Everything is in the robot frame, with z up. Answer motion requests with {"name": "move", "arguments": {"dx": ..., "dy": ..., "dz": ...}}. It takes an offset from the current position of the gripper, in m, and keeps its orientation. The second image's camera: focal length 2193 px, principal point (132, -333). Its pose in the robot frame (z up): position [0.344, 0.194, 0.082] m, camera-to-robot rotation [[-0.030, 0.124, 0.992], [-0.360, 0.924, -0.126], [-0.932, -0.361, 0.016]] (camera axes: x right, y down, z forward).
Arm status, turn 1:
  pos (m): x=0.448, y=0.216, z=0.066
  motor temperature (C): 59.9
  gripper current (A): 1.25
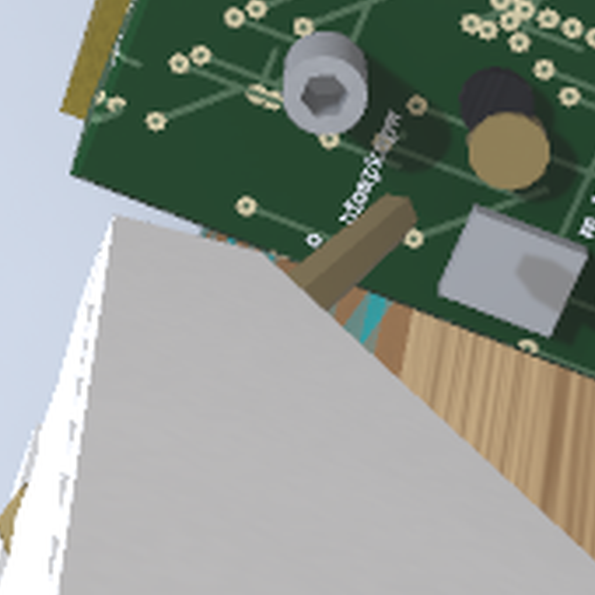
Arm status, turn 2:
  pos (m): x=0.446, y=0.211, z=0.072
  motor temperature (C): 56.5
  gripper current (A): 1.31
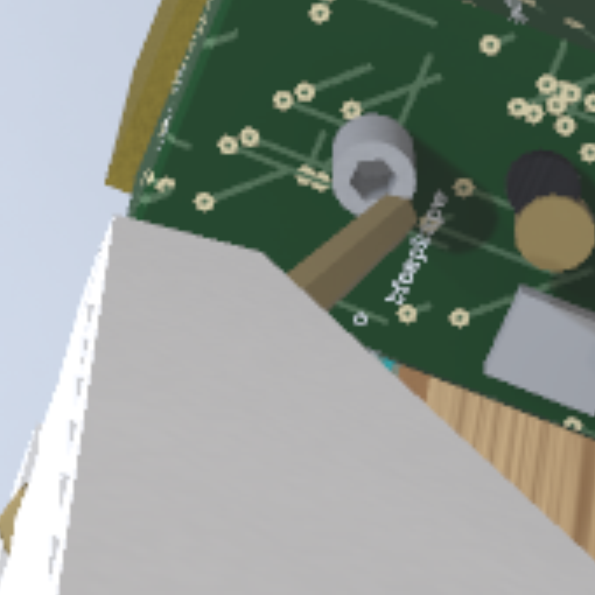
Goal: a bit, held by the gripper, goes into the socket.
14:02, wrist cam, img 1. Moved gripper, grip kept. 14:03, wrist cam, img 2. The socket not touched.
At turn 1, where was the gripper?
x=0.448, y=0.216, z=0.066
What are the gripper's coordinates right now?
x=0.446, y=0.211, z=0.072
